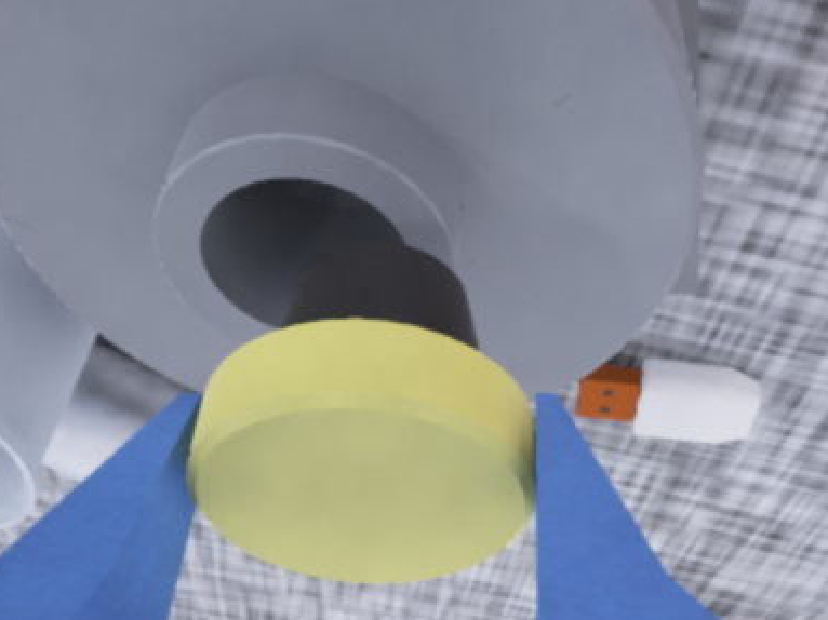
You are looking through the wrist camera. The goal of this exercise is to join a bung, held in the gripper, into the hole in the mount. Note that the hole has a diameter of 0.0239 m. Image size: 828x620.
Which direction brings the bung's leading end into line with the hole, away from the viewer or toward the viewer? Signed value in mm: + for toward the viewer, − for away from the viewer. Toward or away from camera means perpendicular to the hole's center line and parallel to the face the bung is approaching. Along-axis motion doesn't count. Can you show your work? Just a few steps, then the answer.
Leading end at (385, 303), hole at (307, 263)
Gap along the axis ≈ 7.0 mm
Pushed straight in, it lands at (390, 261)
Its miss has a component of 18.6 px toward the viewer
Scale that way ≈ 6.48 px/mm
Offset = 18.6 / 6.48 = 2.9 mm
Answer: -2.9

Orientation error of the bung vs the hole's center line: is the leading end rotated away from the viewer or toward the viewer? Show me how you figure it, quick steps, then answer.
If it were straight, the bung would be seen about 44° from end-on
It's seen about 46° from end-on
Its rear end leans 46 - 44 = 2° away from the viewer, so its leading end points toward the viewer
Answer: toward

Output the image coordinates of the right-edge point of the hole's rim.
(409, 283)

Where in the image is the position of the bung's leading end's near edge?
(398, 243)

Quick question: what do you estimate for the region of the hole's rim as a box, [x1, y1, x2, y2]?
[200, 177, 410, 336]

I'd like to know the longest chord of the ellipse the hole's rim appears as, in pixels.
215

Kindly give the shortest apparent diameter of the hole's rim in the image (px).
153

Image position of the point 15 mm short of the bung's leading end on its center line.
(373, 411)

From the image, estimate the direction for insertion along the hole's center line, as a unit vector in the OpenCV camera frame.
[0.00, -0.77, 0.64]

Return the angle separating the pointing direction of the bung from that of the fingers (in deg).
9

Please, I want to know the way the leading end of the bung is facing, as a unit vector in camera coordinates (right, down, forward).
[-0.01, -0.79, 0.61]

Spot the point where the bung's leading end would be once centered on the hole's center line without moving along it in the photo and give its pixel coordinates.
(298, 305)

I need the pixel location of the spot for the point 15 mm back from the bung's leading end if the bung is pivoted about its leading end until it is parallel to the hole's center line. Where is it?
(371, 407)
